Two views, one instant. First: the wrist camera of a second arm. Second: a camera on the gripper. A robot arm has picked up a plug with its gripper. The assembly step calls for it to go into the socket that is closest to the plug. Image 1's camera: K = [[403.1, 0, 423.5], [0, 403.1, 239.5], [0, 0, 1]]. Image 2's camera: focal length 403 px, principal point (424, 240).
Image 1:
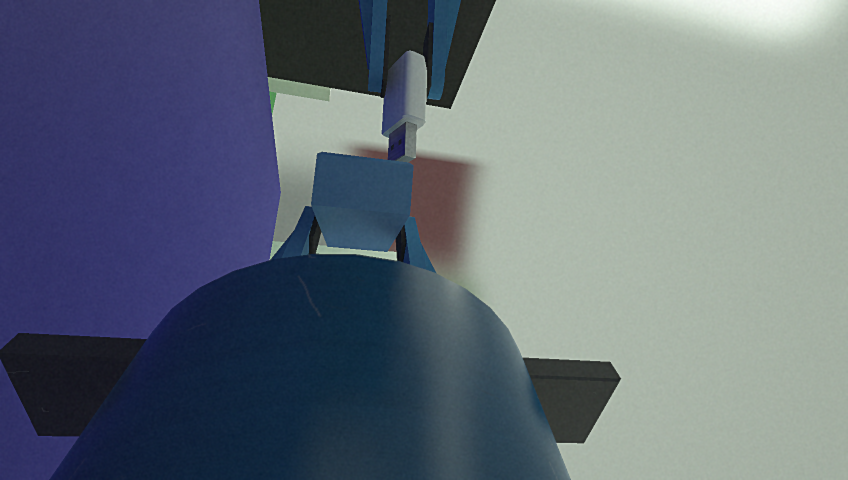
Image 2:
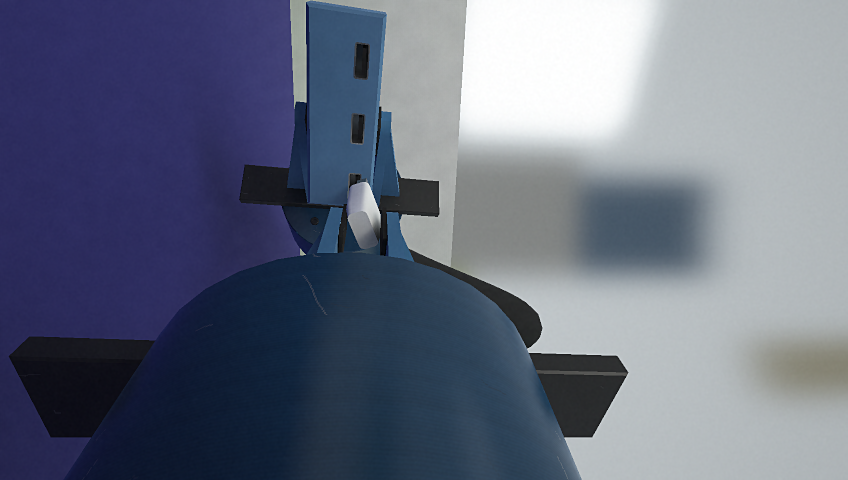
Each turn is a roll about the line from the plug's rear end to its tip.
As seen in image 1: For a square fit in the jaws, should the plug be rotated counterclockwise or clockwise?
Counterclockwise
